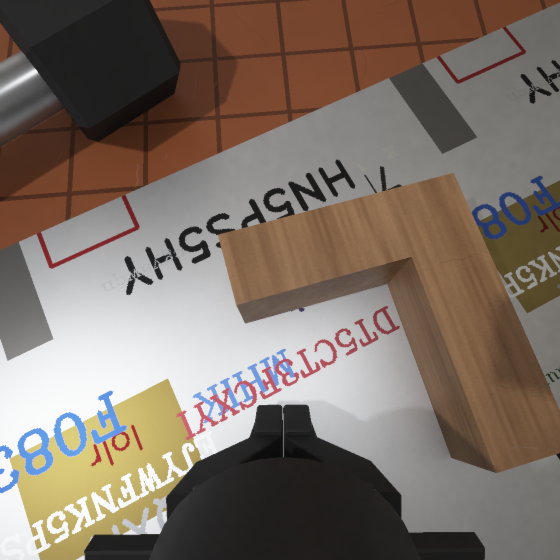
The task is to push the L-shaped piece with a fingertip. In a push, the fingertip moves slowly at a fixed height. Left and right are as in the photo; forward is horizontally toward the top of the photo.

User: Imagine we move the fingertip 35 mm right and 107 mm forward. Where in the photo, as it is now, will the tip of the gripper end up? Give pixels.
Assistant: (364, 173)

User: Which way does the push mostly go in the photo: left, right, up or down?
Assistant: up

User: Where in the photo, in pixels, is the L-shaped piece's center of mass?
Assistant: (395, 295)

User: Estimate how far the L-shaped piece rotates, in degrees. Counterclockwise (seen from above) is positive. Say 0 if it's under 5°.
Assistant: -48

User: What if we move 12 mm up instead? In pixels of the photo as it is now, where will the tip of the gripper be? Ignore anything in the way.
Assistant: (283, 443)

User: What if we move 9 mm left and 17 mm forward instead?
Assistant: (257, 391)
